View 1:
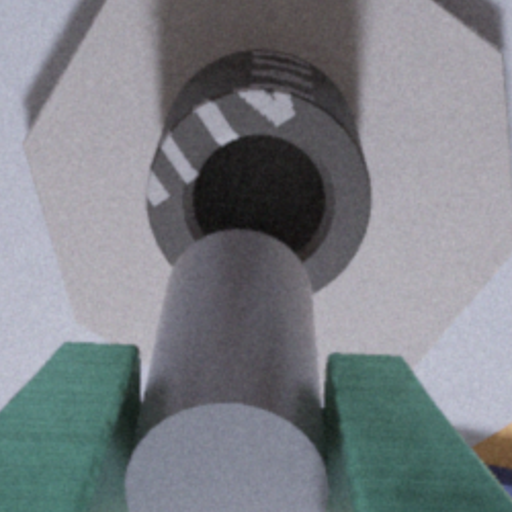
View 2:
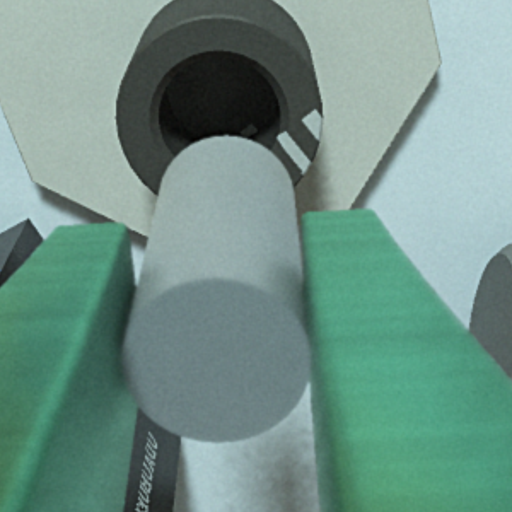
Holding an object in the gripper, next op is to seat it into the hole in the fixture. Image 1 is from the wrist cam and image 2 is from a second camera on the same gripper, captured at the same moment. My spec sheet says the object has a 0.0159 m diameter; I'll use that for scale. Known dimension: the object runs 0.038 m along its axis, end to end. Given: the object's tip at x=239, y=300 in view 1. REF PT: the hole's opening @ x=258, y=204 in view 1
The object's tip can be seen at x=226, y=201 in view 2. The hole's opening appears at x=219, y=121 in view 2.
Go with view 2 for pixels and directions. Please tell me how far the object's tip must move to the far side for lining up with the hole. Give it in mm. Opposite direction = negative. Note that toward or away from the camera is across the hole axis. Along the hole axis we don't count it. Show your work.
View 2: tip at x=226, y=201, hole at x=219, y=121
View 1: tip at x=239, y=300, hole at x=258, y=204
Let g be the gap along the axis, d the offset away from view 2's camera, and s the offset to the right in view 2
s ≈ 1.8 mm
In view 2 it looks 9.1 mm out along the axis: 0.28 g + 0.96 d - 0.02 s = 9.1
In view 1 it looks 10.2 mm out along the axis: 0.31 g - 0.94 d - 0.15 s = 10.2
Solving: g = 33.2 mm, d = -0.2 mm
Answer: 0.2
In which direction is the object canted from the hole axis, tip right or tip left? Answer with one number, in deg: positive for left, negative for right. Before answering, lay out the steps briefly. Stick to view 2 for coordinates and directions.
Tip at x=226, y=201
30 mm back along its center line: x=219, y=318
If it were straight, that would be at x=219, y=318
The difference has a component of 0.0 px left
At about 10.95 px/mm, that's 0.0 / 10.95 = 0.0 mm
Its rear end leans asin(0.0 / 30) = 0° that way
Answer: 0
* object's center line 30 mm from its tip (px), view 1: x=230, y=439
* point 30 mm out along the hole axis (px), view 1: x=256, y=290
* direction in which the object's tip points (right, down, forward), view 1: [0.00, -0.51, 0.86]
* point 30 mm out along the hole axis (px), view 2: x=212, y=192
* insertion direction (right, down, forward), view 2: [0.00, -0.45, 0.89]
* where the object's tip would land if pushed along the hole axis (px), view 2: x=231, y=120
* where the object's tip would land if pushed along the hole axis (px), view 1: x=245, y=203
